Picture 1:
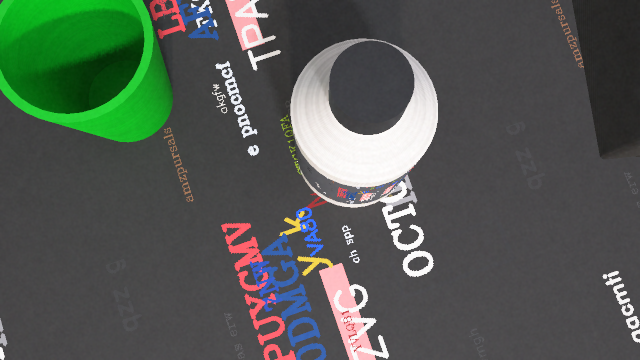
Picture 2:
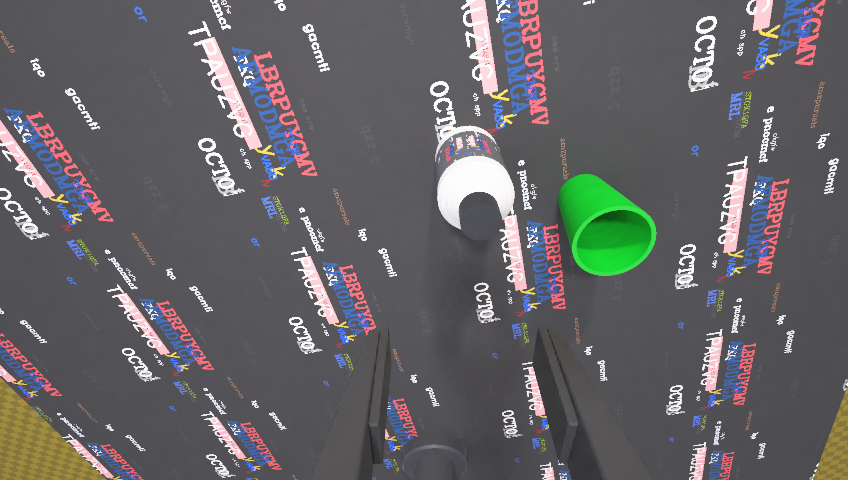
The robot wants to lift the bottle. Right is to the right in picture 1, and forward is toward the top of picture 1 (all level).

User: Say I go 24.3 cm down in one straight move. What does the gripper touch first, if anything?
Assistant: Nothing
